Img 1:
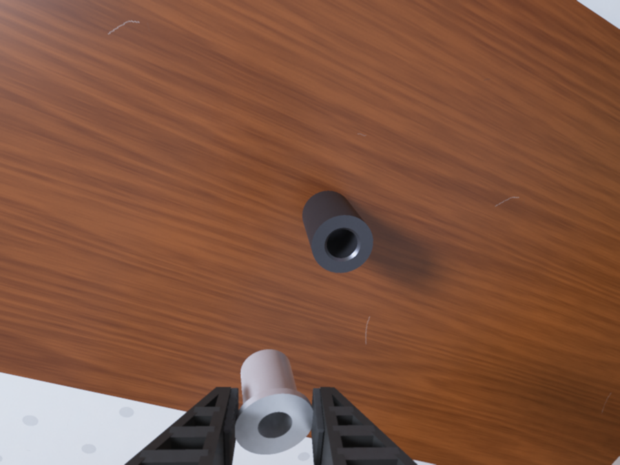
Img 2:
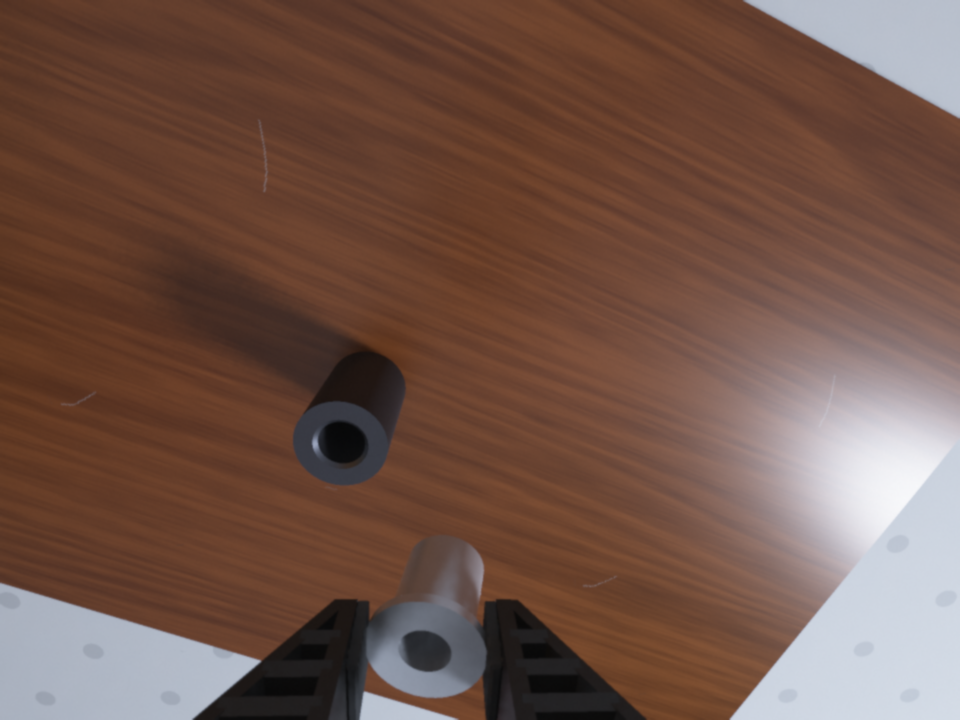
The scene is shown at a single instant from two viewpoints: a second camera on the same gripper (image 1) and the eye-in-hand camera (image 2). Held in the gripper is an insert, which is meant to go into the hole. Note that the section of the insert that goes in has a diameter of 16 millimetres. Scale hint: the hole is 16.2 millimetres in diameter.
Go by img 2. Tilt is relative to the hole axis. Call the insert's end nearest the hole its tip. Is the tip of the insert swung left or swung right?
It's swung right.
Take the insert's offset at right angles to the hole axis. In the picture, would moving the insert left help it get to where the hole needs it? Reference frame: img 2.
Yes
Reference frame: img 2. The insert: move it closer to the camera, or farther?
Farther
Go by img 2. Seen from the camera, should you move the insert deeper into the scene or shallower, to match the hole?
Deeper
